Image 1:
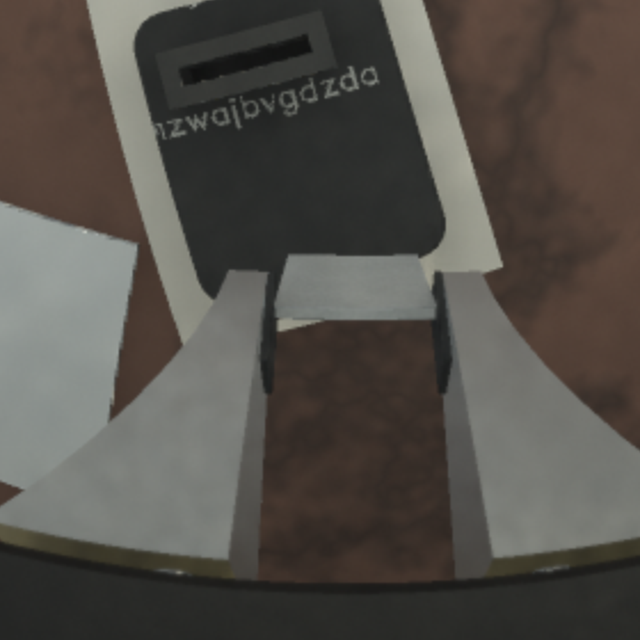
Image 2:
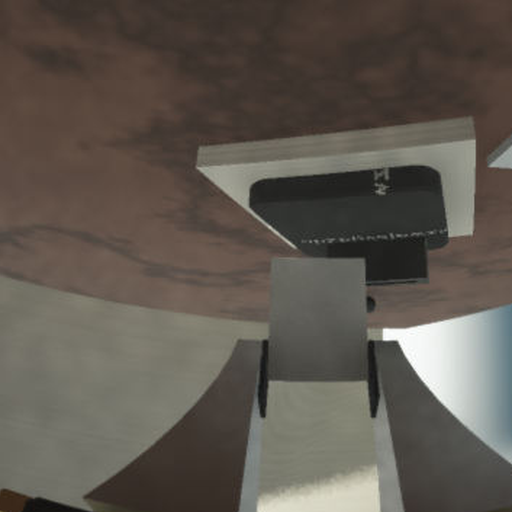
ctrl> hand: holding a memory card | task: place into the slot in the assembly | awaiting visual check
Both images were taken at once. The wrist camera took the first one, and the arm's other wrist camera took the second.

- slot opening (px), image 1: (244, 60)
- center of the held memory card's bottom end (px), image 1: (353, 260)
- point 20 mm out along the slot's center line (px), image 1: (231, 57)
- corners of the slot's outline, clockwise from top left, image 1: (178, 68), (307, 34), (312, 52), (183, 86)
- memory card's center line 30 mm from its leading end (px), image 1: (355, 310)
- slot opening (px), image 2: (378, 284)
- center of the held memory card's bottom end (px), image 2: (318, 258)
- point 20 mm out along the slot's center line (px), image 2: (379, 342)
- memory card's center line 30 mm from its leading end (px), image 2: (318, 374)
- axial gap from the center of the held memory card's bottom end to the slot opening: 0.4 mm
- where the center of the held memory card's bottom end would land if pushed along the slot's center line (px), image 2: (318, 257)
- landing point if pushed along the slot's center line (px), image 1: (353, 260)
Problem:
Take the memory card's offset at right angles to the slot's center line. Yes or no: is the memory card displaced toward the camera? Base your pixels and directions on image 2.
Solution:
Yes
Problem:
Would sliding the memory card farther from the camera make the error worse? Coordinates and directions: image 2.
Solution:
No
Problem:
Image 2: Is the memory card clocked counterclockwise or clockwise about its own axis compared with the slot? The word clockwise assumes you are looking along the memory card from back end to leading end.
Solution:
clockwise
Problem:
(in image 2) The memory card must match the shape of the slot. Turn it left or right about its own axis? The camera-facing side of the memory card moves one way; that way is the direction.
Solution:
left
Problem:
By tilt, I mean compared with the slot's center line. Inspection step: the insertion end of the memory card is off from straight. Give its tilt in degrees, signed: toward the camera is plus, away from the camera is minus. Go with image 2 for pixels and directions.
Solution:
-1.8°
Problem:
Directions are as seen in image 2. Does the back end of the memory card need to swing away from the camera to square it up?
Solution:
Yes
